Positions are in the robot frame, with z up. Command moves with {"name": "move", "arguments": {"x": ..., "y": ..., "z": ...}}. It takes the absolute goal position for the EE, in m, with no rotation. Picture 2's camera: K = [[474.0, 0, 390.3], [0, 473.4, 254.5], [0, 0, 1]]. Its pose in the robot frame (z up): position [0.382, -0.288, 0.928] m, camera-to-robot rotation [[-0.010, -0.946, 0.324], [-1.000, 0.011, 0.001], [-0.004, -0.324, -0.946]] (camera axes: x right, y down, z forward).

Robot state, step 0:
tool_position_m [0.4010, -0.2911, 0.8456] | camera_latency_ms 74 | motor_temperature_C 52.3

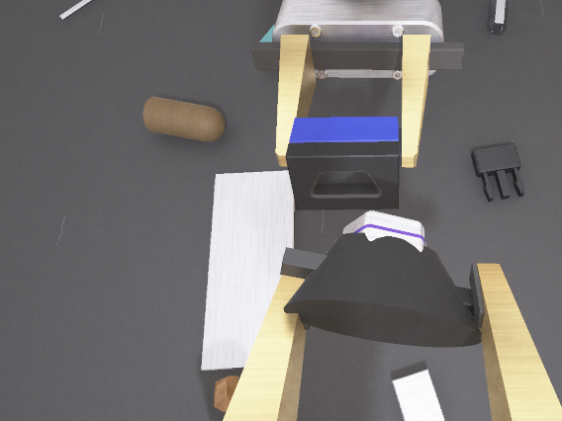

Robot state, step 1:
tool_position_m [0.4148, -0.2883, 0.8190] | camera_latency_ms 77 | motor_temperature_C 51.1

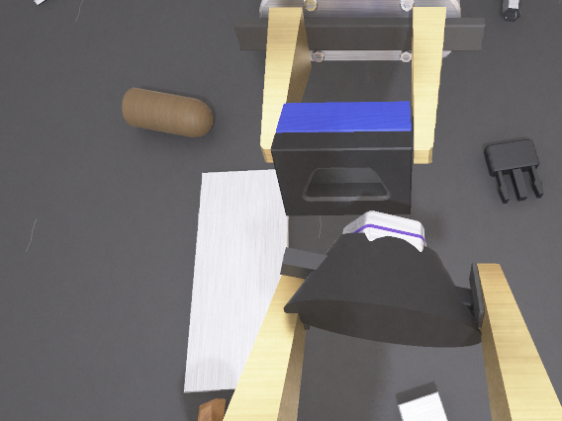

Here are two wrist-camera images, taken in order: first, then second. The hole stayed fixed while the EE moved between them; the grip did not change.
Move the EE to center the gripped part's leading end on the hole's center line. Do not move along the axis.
{"name": "move", "arguments": {"x": 0.4158, "y": -0.2763, "z": 0.8212}}
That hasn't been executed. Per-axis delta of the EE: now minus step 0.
[0.0138, 0.0028, -0.0266]
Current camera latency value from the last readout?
77 ms
